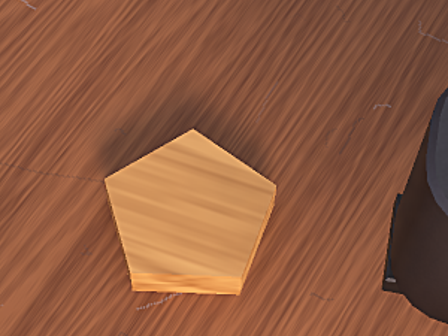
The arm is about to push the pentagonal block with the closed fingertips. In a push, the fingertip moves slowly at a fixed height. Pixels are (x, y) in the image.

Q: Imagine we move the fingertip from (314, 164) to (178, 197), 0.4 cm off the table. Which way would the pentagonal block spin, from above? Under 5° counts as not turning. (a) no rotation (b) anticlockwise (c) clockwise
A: b
